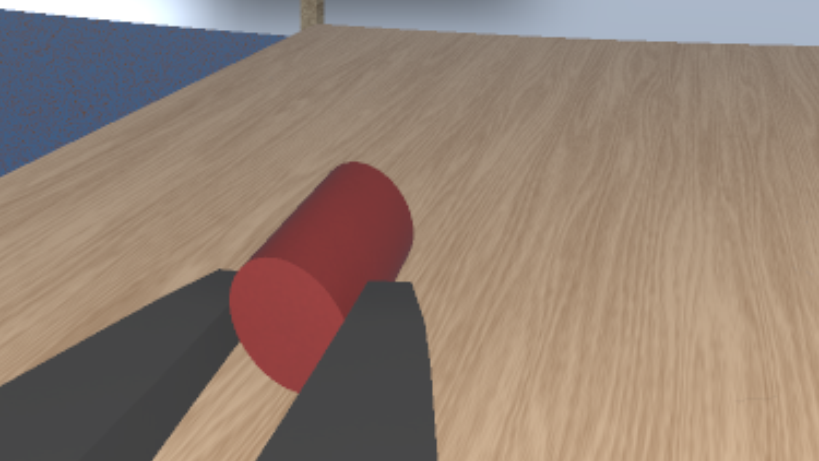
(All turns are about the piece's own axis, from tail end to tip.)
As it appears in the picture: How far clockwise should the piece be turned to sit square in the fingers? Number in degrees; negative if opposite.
21.4

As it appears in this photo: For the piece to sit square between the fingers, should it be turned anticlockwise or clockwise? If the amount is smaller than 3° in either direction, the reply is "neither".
Clockwise

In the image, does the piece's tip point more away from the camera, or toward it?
Away
